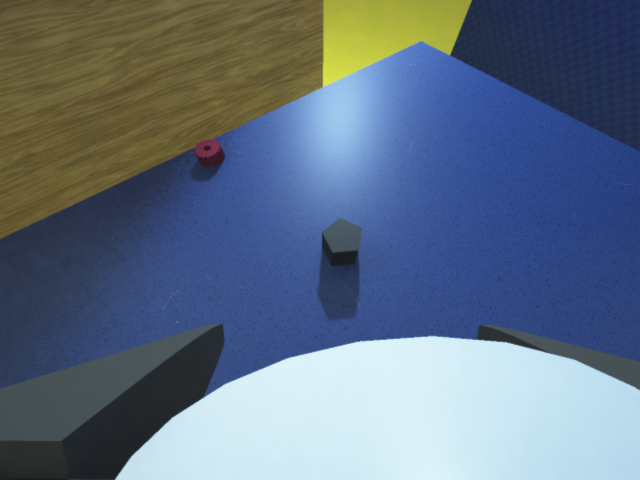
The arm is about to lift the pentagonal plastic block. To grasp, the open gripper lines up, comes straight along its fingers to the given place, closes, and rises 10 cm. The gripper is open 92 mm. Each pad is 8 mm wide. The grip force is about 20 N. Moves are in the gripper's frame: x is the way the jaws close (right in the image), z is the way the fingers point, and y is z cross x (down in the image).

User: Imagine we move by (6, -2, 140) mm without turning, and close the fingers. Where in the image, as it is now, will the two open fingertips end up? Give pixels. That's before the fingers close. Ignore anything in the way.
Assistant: (289, 245) and (391, 245)

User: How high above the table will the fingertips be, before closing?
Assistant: 18 mm

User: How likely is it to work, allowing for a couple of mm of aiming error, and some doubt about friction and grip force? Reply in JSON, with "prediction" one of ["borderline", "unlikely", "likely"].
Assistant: {"prediction": "likely"}
